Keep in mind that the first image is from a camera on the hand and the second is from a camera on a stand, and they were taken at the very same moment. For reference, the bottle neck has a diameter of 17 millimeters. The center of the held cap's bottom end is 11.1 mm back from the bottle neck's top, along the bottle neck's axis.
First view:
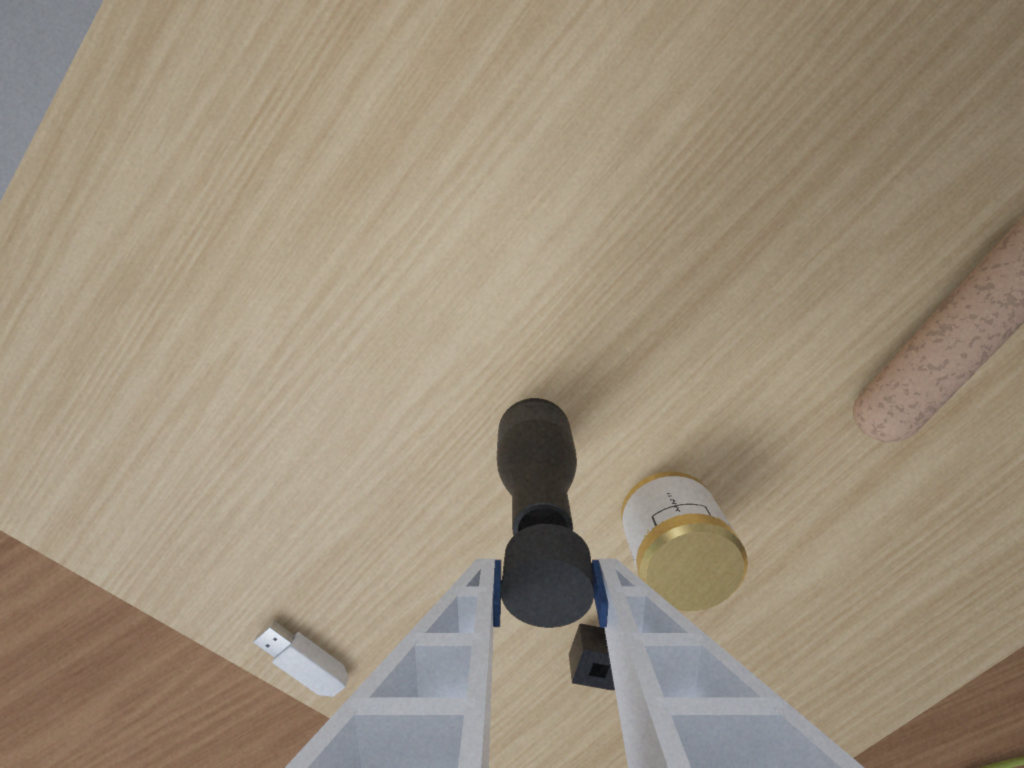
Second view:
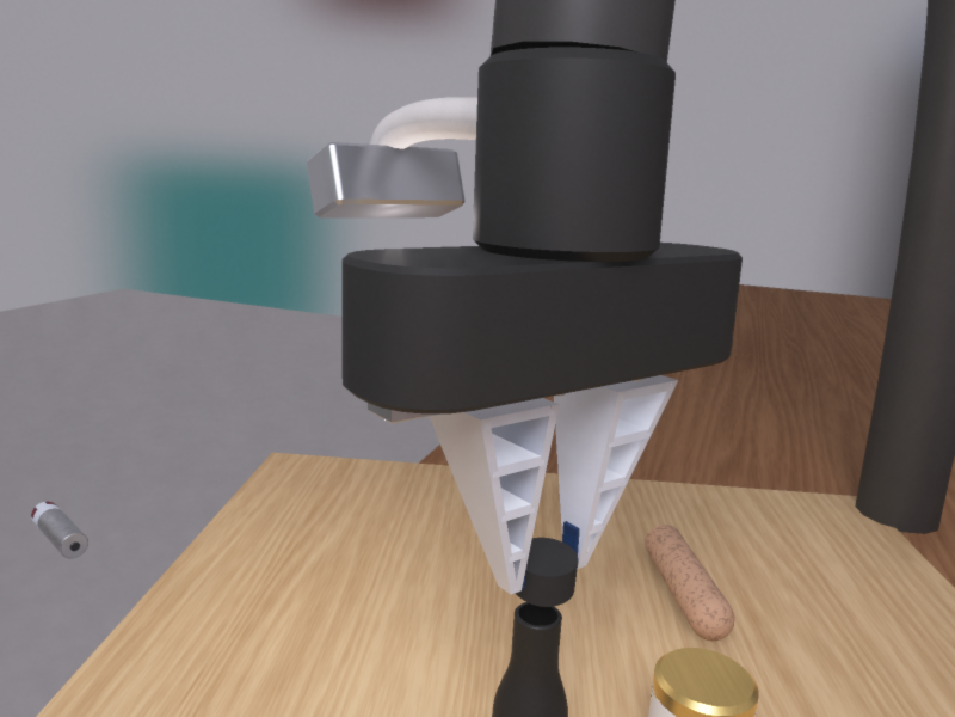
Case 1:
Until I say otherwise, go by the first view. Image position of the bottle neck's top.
(542, 529)

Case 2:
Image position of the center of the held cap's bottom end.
(547, 557)

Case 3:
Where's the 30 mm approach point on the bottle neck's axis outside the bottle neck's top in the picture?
(549, 608)

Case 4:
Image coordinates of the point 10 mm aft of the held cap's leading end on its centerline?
(547, 586)

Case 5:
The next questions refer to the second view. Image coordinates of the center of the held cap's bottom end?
(542, 586)

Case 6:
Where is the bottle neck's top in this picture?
(538, 614)

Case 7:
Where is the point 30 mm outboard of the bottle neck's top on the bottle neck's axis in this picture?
(544, 536)

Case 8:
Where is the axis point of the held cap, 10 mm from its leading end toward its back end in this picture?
(545, 562)

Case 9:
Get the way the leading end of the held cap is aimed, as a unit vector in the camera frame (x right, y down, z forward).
[-0.06, 0.93, 0.37]

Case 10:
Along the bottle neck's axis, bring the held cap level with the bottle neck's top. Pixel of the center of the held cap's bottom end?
(540, 614)

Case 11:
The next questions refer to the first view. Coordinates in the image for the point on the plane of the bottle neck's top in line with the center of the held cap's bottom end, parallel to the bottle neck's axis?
(544, 531)

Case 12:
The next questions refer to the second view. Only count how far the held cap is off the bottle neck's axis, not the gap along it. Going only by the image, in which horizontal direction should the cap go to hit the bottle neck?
Leftward

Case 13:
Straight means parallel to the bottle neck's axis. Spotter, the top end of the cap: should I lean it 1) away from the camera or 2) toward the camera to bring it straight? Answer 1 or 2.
1
